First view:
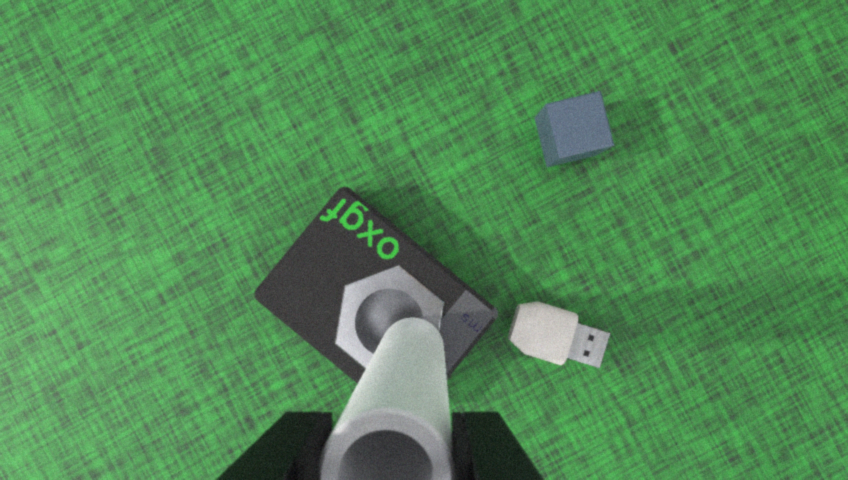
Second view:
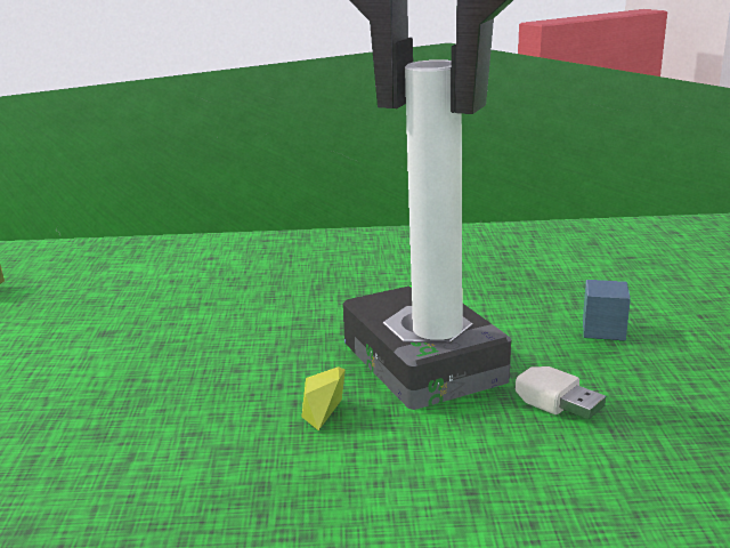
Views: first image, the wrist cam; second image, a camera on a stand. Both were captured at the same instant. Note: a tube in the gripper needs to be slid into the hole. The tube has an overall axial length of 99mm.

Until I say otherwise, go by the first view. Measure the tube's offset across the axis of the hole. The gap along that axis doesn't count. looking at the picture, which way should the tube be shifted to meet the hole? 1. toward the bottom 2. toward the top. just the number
2
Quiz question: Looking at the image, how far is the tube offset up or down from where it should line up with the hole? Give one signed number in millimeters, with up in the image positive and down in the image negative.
-8 mm
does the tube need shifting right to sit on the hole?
no
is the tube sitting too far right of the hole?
yes
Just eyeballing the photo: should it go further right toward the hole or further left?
It should go further left.
